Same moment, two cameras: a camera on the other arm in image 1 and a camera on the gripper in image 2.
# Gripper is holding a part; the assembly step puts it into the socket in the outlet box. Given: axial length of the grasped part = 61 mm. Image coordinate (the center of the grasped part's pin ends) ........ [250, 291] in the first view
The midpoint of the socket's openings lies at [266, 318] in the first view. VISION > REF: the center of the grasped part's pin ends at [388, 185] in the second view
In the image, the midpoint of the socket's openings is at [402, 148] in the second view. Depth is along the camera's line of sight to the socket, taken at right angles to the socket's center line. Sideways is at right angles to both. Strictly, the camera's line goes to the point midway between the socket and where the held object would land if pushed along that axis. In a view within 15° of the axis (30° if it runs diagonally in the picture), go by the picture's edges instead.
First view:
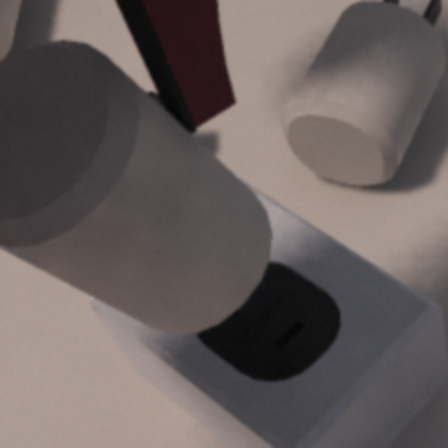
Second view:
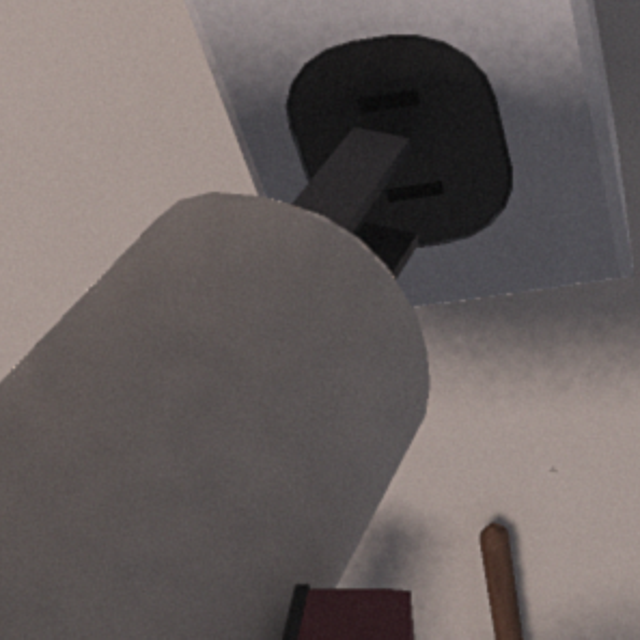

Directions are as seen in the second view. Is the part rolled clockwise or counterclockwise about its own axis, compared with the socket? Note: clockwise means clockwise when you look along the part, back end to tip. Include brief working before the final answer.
Across its tip, its midline runs from [361, 179] to [415, 191]
Matched to the socket, that would run from [362, 183] to [415, 187]
So it's rolled about 10° clockwise
=> clockwise
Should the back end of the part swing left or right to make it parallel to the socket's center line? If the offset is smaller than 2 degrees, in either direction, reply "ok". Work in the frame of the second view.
right
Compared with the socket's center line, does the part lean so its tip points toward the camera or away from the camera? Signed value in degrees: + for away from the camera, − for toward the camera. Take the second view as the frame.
-5
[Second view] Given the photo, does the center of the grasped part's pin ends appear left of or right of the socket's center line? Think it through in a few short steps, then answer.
Tip at [388, 185], socket at [402, 148]
Gap along the axis ≈ 8.4 mm
Pushed straight in, it lands at [396, 139]
Its miss has a component of 6.7 px left
Scale that way ≈ 8.92 px/mm
Offset = 6.7 / 8.92 = 0.8 mm
=> left
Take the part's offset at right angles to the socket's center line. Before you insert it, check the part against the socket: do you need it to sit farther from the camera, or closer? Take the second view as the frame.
Farther
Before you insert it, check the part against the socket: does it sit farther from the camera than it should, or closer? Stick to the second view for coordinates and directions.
Closer
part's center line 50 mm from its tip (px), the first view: [79, 169]
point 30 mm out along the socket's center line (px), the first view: [227, 220]
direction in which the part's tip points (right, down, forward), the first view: [0.29, 0.31, 0.91]
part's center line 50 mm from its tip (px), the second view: [72, 628]
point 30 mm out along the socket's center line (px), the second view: [368, 346]
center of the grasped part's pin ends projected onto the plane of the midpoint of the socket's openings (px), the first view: [260, 315]
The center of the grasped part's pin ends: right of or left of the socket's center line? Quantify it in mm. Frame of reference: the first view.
left, 0.9 mm
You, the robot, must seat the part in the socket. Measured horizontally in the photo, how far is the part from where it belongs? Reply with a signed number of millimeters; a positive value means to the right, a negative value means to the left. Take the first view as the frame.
-0.9 mm
